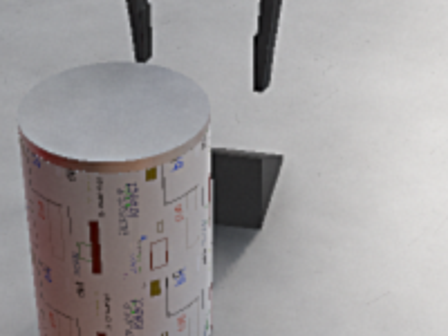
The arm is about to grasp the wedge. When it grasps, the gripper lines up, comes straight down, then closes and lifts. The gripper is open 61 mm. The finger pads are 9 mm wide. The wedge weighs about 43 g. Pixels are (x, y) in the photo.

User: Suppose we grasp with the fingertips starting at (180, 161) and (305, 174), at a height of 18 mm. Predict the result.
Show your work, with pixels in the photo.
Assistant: Way in: clear.
The fingers overlap it by 12 mm from their tips.
Width at the pads: 34 mm
Once gripped, the pads press on it head-on.
Weight: about 43 g
Center of mass: (234, 176), 2 mm horizontally from the middle of where it's gripped
The pads can hold that.
Answer: It's held firmly, and lifts cleanly.
